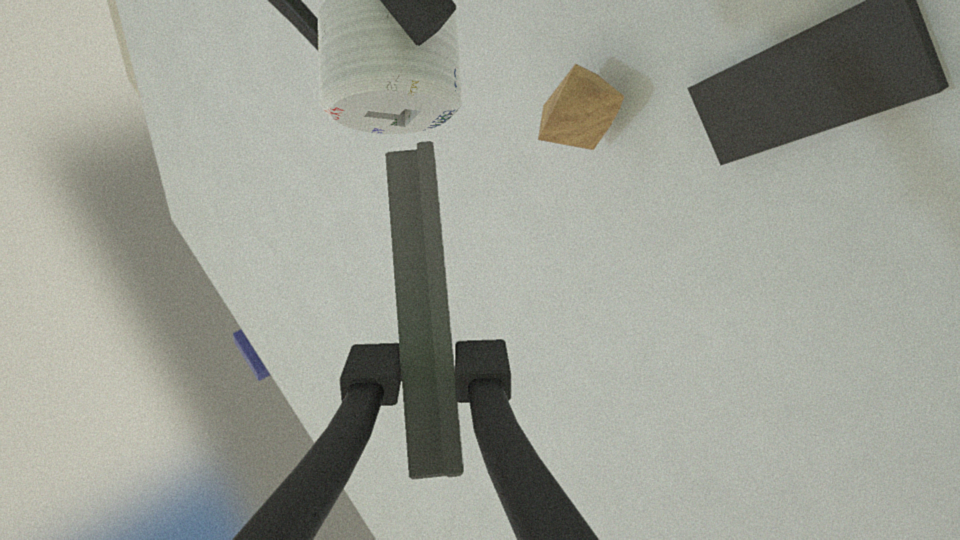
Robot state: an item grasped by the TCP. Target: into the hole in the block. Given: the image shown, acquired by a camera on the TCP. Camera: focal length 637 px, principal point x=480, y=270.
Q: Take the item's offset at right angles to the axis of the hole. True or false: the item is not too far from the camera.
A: True
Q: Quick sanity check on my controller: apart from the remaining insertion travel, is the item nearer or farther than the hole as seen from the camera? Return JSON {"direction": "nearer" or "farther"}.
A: {"direction": "nearer"}
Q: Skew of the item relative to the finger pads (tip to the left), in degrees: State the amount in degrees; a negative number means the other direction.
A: +4
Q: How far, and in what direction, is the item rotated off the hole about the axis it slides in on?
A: 24 degrees counterclockwise
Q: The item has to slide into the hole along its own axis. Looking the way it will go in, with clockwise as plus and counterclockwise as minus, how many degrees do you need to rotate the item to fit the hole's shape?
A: +24°
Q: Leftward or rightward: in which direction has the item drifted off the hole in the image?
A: Rightward
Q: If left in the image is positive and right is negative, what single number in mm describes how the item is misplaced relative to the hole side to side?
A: -4 mm
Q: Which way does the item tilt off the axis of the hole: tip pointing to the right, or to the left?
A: left
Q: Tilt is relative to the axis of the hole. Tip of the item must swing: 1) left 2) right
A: 2
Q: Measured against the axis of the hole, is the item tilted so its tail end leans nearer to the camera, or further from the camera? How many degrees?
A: nearer, 7 deg
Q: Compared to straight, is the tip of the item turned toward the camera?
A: No
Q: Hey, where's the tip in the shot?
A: x=410, y=151
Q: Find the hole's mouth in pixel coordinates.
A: x=389, y=116
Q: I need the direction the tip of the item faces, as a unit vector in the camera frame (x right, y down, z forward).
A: [-0.10, -0.97, 0.22]
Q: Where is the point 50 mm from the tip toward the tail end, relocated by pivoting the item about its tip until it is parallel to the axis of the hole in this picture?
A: x=418, y=377
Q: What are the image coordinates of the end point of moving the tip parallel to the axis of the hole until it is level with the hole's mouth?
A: x=408, y=113
